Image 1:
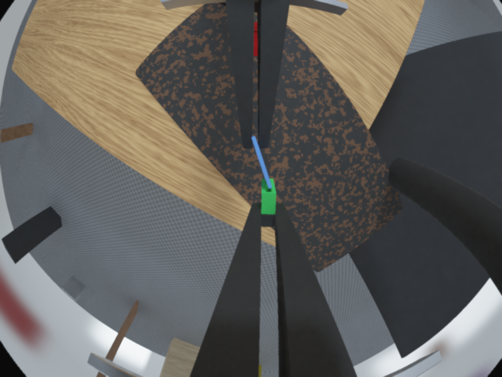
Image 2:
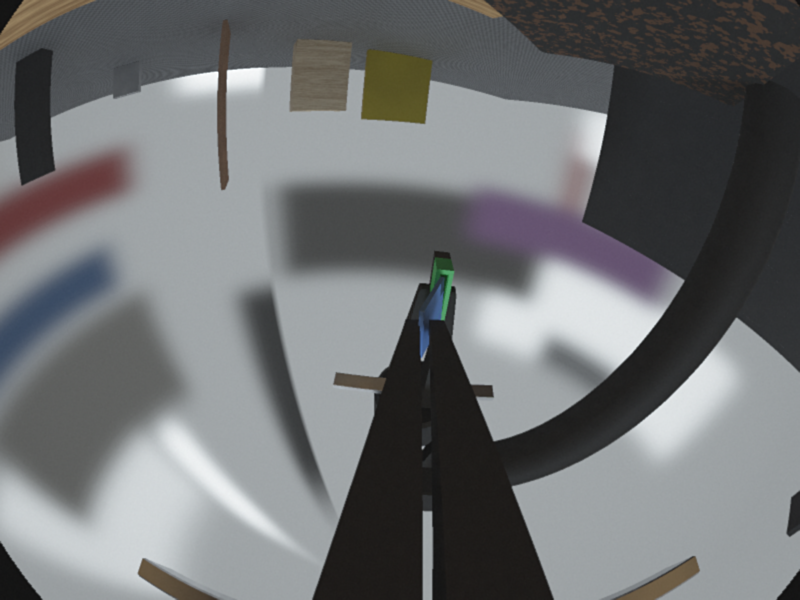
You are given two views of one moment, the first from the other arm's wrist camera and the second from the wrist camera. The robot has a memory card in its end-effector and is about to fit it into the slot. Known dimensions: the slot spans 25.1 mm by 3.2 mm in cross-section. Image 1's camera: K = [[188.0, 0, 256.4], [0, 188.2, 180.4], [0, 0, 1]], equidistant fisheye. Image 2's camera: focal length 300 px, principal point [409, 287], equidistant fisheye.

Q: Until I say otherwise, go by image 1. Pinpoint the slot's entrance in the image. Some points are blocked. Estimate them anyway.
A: [268, 185]
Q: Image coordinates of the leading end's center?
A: [268, 182]
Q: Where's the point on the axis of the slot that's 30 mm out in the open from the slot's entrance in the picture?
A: [269, 139]
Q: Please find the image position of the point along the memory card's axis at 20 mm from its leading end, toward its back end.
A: [258, 154]
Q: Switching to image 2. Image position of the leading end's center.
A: [440, 298]
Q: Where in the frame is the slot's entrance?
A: [440, 297]
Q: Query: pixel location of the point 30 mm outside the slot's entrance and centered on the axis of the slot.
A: [445, 335]
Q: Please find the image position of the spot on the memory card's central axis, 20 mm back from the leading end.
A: [429, 320]
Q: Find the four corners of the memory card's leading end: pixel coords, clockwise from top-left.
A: [440, 276], [444, 277], [441, 319], [437, 318]
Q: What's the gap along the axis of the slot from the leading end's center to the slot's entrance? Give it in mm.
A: 1.5 mm
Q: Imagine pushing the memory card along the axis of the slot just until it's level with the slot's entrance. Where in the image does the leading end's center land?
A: [440, 297]
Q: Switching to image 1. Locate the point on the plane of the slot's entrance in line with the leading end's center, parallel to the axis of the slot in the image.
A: [268, 185]
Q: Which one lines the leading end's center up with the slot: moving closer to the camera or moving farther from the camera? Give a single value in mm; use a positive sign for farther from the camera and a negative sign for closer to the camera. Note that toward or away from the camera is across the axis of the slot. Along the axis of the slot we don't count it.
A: -0.2
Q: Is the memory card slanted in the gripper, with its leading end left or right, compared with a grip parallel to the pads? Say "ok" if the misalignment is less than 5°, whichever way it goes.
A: Right
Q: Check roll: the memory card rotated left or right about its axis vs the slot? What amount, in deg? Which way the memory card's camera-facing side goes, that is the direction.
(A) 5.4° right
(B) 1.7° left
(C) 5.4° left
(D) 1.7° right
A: A
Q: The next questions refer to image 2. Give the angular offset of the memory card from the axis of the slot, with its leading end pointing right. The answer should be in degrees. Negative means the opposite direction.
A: +18.3
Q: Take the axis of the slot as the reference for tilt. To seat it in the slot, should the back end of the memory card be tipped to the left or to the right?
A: right
